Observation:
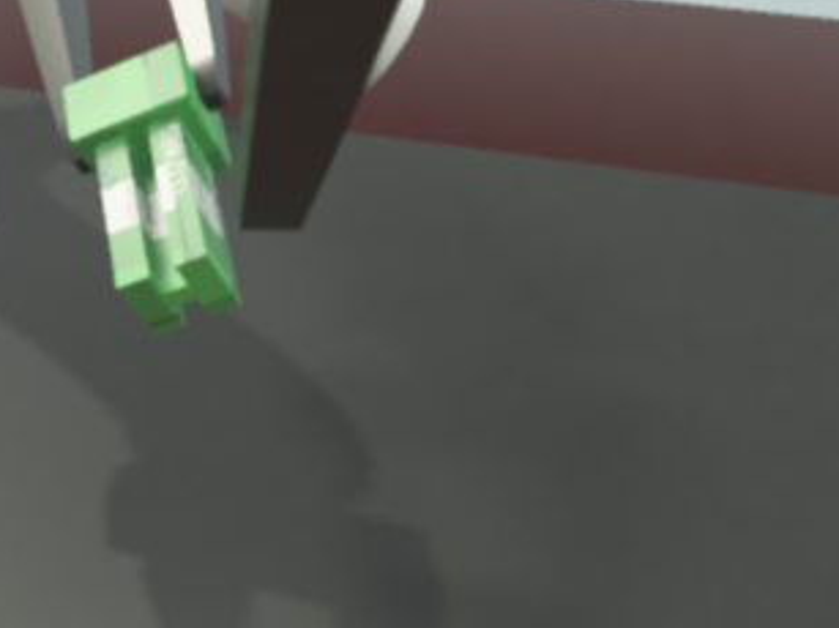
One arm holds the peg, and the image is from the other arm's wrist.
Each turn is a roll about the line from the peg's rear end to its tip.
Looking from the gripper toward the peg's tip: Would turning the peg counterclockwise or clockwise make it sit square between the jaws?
clockwise
